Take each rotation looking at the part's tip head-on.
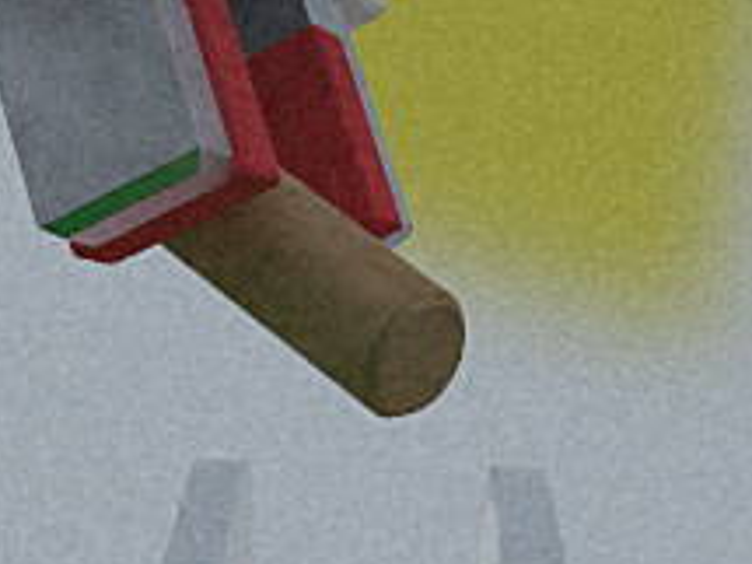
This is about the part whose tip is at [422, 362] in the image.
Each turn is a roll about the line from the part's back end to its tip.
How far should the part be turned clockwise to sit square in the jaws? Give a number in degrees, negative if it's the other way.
-16
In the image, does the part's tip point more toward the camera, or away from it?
toward
